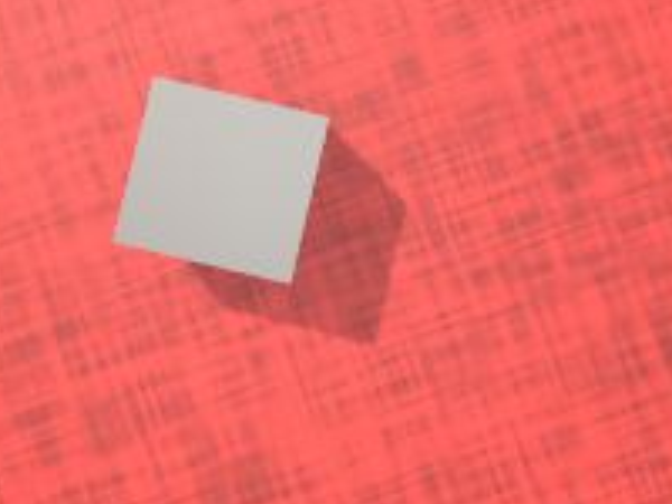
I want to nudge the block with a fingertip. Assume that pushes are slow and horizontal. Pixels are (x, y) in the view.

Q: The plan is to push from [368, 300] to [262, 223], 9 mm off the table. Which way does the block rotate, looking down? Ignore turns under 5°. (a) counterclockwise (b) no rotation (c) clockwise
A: c

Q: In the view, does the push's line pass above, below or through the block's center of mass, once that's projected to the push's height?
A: Below it

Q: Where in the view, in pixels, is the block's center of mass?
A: [233, 176]

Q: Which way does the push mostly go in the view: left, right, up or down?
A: left
